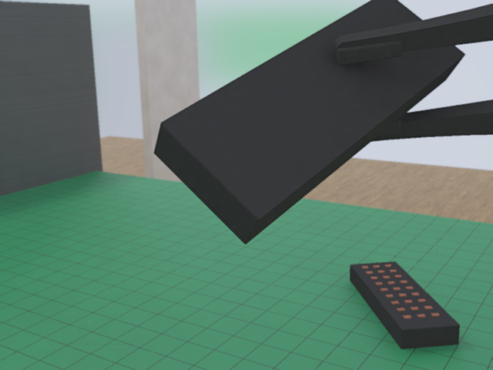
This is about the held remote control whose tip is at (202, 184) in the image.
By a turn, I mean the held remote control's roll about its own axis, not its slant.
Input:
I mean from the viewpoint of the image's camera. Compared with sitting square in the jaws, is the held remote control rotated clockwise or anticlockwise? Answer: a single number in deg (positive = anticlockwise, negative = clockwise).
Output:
-30

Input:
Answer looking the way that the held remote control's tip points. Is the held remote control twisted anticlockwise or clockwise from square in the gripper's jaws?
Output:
anticlockwise
